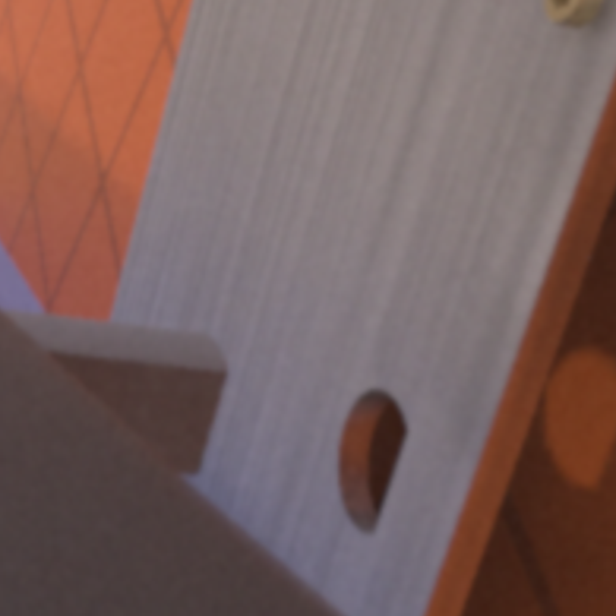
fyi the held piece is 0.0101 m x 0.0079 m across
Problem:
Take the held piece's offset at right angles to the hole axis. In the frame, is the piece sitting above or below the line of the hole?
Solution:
Above
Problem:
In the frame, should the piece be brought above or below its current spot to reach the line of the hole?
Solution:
Below
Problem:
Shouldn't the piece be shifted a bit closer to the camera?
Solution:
No
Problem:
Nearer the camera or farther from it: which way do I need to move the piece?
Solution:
Farther from it.
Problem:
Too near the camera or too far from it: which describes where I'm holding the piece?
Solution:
Too near the camera.
